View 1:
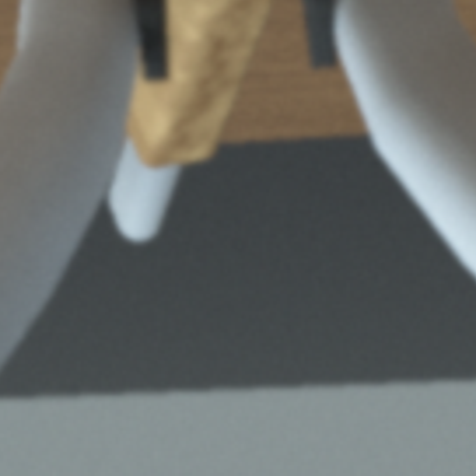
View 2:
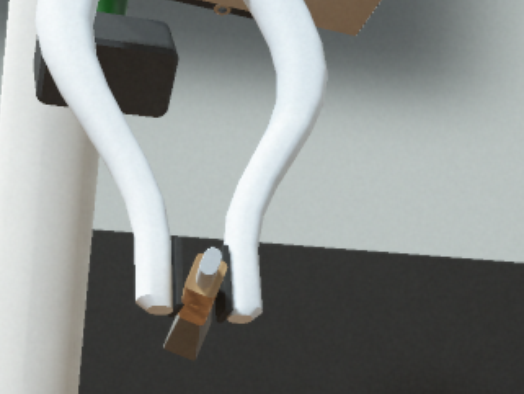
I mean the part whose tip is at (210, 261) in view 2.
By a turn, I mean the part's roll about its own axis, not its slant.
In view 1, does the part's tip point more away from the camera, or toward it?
Away
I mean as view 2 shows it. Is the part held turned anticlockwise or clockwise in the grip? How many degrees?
Clockwise, 19°
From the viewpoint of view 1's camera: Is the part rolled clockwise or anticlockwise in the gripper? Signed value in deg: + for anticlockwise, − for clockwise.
19
